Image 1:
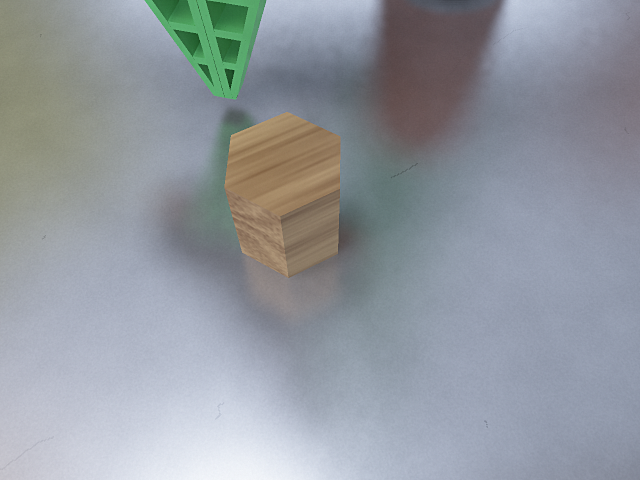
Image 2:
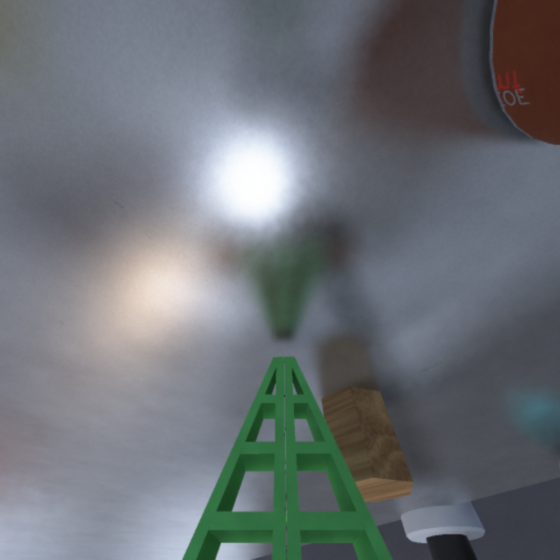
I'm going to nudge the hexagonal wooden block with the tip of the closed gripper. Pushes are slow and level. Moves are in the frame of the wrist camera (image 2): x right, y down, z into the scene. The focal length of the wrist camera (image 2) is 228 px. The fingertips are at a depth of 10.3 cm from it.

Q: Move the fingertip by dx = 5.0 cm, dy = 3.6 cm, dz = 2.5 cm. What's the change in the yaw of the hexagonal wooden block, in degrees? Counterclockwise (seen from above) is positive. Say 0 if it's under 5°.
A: -45
